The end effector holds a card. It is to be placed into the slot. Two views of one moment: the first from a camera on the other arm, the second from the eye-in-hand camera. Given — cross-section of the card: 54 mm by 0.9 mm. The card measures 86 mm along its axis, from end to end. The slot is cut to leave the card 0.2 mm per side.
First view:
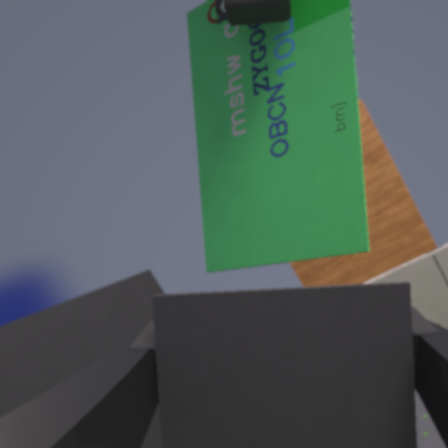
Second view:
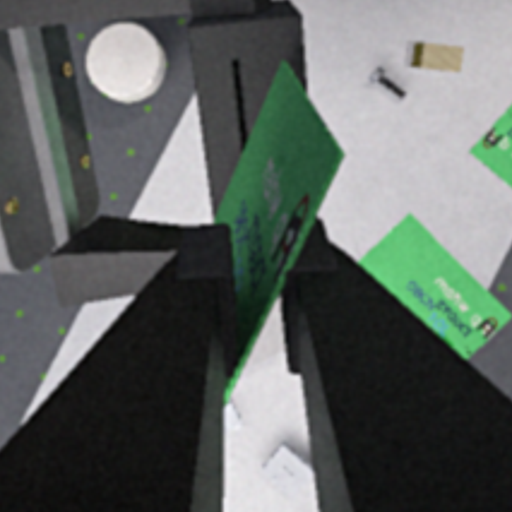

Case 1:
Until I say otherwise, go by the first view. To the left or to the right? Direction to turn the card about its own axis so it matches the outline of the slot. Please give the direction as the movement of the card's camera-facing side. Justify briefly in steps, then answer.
Across its tip, its midline runs from (210, 272) to (363, 252)
Matched to the slot, that would run from (191, 270) to (364, 257)
So it's rolled about 29° to the left
So: Right

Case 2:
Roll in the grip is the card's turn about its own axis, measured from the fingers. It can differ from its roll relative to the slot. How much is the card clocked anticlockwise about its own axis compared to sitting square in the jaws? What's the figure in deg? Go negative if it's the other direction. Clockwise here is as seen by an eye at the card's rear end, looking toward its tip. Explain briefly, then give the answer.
Across its tip, its midline runs from (210, 272) to (363, 252)
Square in the fingers, that would run from (192, 270) to (365, 256)
So it's rolled about 26° clockwise
So: -26

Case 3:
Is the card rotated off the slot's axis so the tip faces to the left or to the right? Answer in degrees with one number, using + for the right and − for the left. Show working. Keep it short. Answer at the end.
Tip at (278, 263)
50 mm back along its center line: (265, 94)
If it were straight, that would be at (269, 91)
The difference has a component of 4.1 px to the left
At about 3.42 px/mm, that's 4.1 / 3.42 = 1.2 mm
Its rear end leans asin(1.2 / 50) = 1° that way, so its tip points to the right
So: 1

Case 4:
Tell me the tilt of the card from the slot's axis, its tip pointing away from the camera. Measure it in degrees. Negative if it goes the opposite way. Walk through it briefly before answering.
Tip at (278, 263)
50 mm back along its center line: (265, 94)
If it were straight, that would be at (269, 91)
The difference has a component of 2.6 px further from the camera
At about 1.91 px/mm, that's 2.6 / 1.91 = 1.4 mm
Its rear end leans asin(1.4 / 50) = 2° that way, so its tip points nearer to the camera
So: -2

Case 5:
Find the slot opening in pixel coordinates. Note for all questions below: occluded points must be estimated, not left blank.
(291, 287)

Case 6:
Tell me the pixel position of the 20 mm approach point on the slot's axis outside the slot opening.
(287, 219)

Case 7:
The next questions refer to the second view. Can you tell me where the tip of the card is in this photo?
(242, 156)

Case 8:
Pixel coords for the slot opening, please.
(246, 160)

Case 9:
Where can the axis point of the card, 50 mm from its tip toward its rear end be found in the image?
(251, 228)

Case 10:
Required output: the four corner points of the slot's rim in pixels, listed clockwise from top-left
(233, 64), (238, 64), (258, 246), (253, 247)

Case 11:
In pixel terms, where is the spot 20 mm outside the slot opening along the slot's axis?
(247, 185)

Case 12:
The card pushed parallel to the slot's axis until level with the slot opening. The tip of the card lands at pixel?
(242, 148)

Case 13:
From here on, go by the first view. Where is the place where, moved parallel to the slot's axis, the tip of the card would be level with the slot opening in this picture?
(279, 288)
